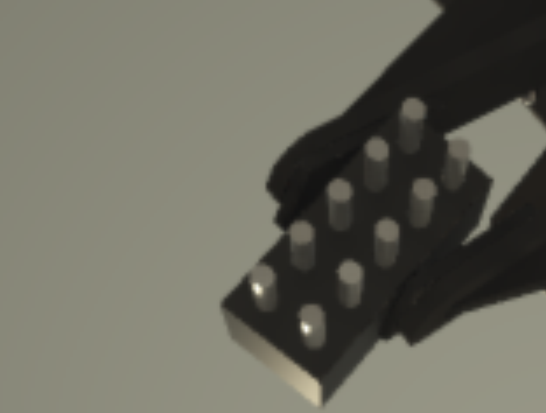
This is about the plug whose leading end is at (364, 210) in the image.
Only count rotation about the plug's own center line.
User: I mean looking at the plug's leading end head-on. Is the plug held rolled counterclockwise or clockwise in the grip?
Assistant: counterclockwise
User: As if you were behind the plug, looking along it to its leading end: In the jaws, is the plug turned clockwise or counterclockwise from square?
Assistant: clockwise
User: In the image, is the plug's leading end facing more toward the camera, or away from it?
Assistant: toward
